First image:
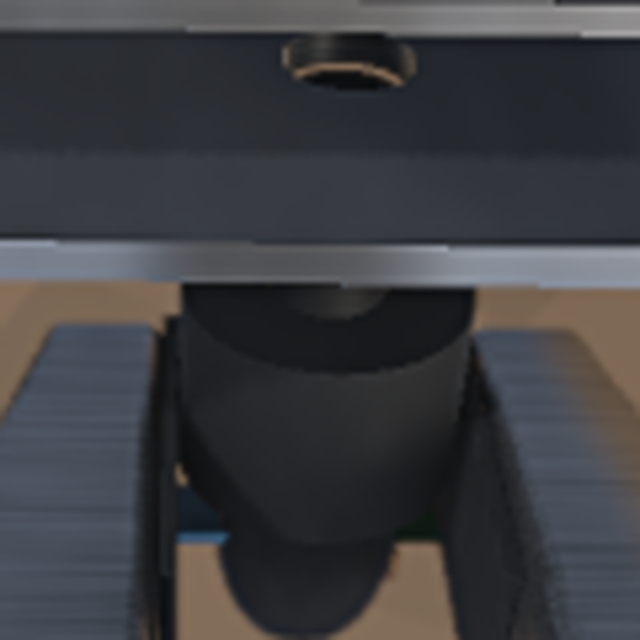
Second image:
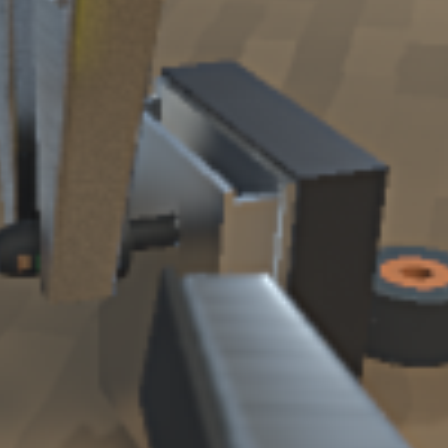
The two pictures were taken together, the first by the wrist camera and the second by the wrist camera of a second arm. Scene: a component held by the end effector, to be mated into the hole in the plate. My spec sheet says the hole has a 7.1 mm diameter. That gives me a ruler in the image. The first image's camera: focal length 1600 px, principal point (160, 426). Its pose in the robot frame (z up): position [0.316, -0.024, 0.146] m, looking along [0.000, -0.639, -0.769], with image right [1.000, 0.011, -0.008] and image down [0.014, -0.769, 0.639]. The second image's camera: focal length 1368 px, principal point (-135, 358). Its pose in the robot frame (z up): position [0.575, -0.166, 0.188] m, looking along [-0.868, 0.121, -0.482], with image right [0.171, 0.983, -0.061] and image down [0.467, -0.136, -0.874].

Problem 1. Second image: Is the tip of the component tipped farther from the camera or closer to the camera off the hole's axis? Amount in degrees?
0°
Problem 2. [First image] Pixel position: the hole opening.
(345, 94)
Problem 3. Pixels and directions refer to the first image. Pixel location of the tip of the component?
(345, 96)
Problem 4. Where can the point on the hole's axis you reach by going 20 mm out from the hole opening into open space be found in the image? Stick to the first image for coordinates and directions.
(318, 389)
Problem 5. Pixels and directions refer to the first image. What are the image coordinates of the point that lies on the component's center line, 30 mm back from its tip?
(306, 511)
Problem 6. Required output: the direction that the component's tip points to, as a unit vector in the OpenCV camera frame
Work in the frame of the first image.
[0.01, -0.77, -0.64]
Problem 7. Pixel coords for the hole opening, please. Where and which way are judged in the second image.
(174, 229)
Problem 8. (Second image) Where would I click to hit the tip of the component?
(173, 230)
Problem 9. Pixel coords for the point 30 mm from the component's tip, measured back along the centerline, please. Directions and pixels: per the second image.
(34, 248)
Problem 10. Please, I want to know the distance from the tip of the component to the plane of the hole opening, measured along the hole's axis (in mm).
0.2 mm
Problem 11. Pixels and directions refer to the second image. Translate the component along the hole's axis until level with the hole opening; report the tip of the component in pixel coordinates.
(174, 230)
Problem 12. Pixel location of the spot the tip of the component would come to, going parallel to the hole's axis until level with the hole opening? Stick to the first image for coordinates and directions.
(345, 93)
